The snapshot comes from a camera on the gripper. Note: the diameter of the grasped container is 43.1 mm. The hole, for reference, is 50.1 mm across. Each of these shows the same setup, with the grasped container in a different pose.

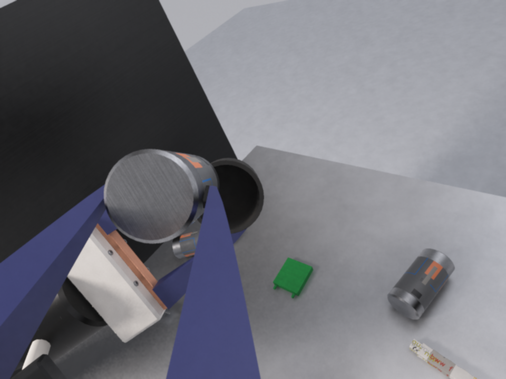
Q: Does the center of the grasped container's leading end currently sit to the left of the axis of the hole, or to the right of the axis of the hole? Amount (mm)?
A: left, 26 mm
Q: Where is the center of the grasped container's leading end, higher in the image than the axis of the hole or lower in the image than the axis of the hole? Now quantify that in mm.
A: higher, 11 mm
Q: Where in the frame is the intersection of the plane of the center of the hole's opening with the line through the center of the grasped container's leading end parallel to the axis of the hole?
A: [191, 183]

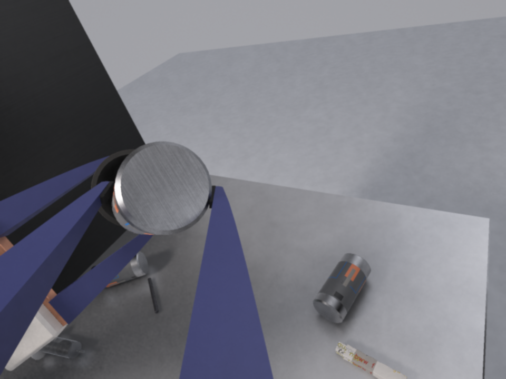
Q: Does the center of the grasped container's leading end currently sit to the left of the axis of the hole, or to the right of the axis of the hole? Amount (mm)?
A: right, 9 mm
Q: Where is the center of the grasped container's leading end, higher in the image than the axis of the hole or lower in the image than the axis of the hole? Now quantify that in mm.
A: lower, 10 mm
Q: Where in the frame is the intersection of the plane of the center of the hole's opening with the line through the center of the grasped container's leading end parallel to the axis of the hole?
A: [146, 203]

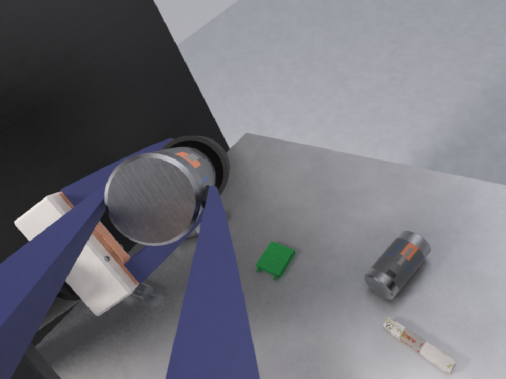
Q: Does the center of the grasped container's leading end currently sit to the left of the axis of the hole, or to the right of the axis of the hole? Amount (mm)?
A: left, 1 mm
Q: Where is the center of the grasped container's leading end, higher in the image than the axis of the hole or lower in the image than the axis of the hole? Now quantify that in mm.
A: lower, 1 mm
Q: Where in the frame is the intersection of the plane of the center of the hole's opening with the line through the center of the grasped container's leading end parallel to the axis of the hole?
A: [189, 174]

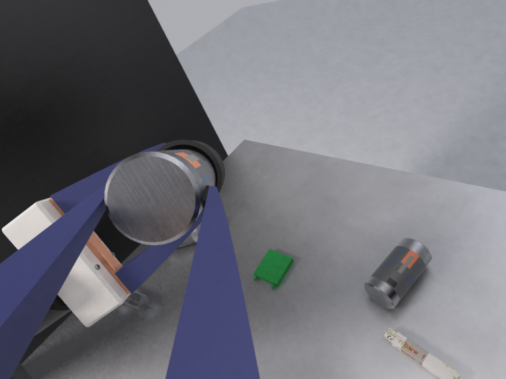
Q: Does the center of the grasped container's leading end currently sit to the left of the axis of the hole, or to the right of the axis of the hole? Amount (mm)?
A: right, 3 mm
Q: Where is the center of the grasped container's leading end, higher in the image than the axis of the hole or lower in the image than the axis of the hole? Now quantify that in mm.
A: 0 mm
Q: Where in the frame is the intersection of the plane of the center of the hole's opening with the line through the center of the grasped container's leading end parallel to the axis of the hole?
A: [187, 178]

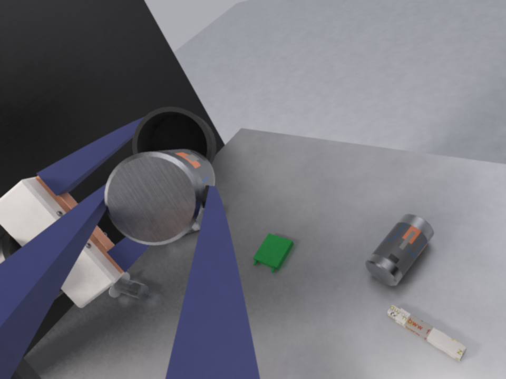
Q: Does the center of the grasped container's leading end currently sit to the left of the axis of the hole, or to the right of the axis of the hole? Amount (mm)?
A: right, 9 mm
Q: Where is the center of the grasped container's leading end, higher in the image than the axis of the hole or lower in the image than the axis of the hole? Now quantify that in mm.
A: lower, 23 mm
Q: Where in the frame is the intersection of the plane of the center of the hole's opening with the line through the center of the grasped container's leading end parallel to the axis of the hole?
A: [185, 178]

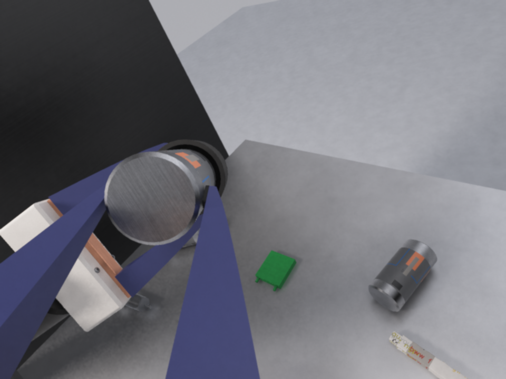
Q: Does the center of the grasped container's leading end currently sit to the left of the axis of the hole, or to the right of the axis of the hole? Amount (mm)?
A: 0 mm
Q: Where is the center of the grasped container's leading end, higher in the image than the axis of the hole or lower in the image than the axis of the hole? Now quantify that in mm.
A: 0 mm
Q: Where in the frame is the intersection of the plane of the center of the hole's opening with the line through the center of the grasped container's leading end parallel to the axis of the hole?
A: [186, 179]

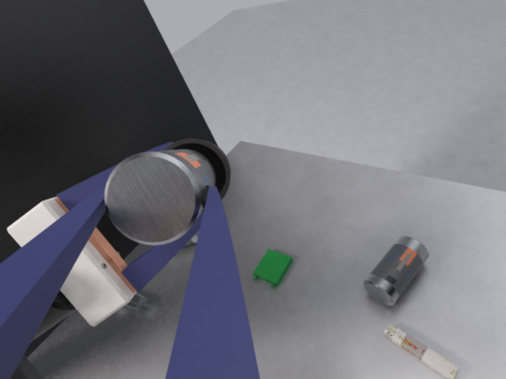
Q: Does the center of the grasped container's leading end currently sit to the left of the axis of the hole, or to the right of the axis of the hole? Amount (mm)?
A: left, 3 mm
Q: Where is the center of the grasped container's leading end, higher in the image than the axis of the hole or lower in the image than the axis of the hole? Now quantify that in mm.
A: lower, 1 mm
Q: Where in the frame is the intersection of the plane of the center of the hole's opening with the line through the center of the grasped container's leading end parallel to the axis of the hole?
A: [188, 177]

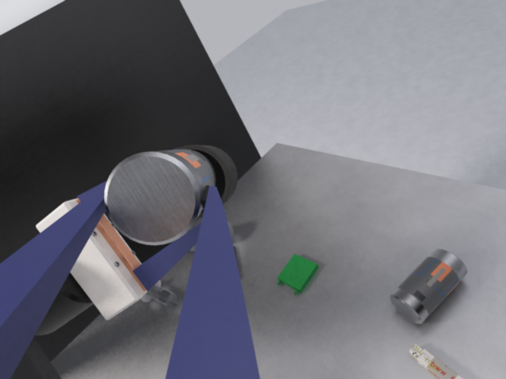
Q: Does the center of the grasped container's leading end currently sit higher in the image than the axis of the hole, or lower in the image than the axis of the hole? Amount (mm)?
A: higher, 4 mm
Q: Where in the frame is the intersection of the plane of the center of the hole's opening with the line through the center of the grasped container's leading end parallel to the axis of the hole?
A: [191, 177]
